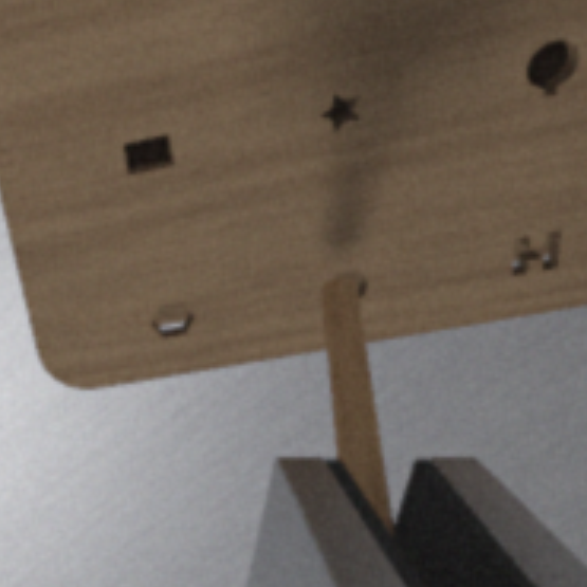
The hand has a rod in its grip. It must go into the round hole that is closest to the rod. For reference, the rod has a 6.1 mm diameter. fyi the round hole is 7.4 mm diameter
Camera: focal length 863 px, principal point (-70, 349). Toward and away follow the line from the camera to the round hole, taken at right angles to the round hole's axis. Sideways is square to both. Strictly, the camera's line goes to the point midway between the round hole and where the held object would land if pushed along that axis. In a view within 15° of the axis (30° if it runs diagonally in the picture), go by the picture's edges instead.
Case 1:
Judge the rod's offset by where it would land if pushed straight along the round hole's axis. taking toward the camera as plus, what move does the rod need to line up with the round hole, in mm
-6.2 mm
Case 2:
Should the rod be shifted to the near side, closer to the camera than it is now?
No
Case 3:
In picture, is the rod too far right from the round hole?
No
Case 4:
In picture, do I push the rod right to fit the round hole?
Yes
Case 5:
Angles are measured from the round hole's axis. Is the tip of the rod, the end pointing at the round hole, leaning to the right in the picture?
Yes
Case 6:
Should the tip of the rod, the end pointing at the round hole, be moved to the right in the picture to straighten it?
No
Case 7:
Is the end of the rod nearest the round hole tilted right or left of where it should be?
right
